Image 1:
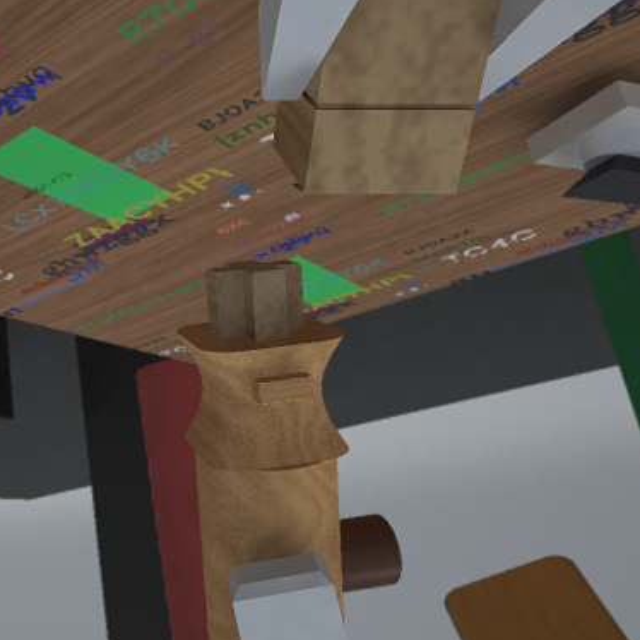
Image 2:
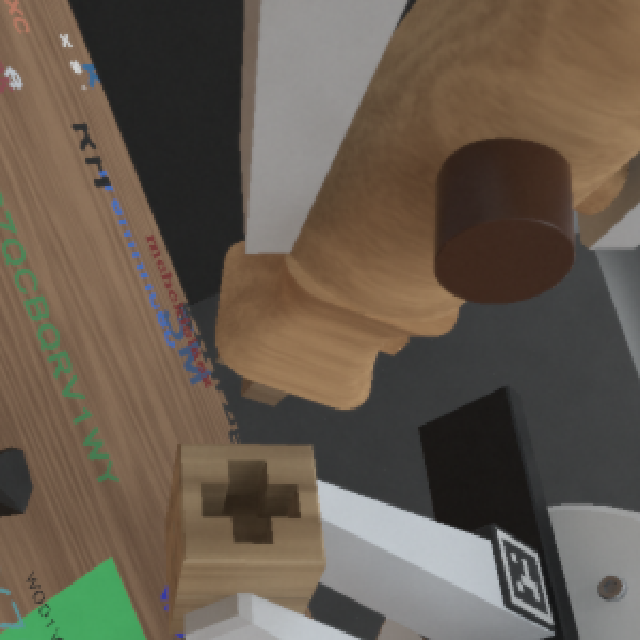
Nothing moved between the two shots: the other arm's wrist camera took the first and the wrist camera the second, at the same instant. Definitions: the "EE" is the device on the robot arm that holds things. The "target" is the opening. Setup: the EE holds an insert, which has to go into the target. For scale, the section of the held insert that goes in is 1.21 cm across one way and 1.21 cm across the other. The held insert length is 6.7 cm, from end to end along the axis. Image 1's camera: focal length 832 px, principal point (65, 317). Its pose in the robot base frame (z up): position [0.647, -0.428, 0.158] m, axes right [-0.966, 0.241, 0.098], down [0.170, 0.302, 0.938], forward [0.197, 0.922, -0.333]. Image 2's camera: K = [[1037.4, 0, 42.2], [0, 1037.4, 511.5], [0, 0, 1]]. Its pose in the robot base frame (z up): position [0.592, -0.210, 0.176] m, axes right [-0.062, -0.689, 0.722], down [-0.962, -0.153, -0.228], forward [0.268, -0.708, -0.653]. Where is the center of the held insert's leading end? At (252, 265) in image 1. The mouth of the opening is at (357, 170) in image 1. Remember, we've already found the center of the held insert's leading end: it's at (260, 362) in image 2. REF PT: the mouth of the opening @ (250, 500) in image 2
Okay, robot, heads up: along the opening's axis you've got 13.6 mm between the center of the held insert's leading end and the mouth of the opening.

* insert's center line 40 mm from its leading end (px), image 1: (268, 537)
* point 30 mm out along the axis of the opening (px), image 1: (322, 366)
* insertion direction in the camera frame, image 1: [0.00, -0.88, -0.48]
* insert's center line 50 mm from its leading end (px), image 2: (544, 58)
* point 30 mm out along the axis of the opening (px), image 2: (291, 357)
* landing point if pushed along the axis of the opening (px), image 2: (245, 424)
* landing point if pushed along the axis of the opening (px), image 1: (264, 170)
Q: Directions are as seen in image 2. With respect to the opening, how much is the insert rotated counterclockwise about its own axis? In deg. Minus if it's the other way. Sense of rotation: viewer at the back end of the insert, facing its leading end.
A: -8.3
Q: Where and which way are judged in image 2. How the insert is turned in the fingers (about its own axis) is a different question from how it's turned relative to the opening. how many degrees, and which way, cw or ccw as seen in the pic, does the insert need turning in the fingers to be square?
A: 10.6° ccw
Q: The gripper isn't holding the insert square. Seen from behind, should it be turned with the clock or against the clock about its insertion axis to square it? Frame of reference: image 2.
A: It should be turned against the clock.
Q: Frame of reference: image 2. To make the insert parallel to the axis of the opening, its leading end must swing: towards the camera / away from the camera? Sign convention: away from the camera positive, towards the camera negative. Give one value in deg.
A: -0.6
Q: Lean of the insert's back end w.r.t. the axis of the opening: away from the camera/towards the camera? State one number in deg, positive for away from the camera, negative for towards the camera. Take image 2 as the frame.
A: -0.6
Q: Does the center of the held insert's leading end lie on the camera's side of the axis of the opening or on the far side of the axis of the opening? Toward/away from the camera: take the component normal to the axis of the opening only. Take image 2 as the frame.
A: far side
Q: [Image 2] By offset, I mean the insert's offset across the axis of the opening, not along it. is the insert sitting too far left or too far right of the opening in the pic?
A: too far left
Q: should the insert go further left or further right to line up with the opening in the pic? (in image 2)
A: further right
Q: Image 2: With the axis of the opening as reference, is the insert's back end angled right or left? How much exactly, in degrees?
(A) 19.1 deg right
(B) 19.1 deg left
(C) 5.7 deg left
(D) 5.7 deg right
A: A
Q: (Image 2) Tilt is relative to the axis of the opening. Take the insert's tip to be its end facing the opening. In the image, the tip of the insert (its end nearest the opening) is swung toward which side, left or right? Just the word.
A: left
